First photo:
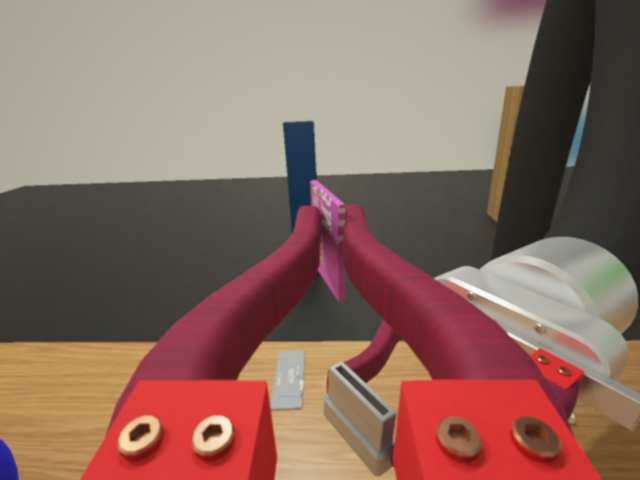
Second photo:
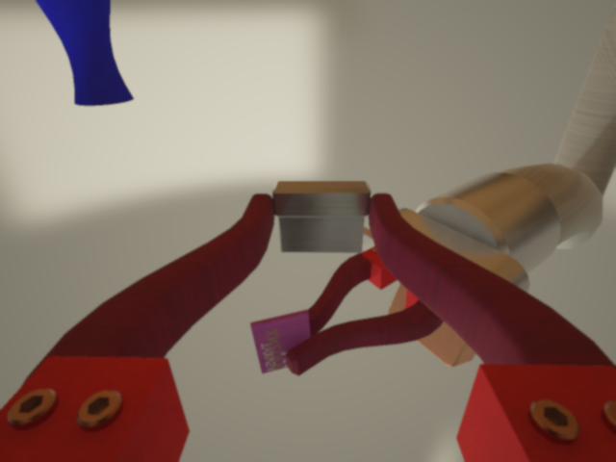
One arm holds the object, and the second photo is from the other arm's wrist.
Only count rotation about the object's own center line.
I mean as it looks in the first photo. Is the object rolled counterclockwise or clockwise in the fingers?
Counterclockwise
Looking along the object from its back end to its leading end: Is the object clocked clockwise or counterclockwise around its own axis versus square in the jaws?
Counterclockwise
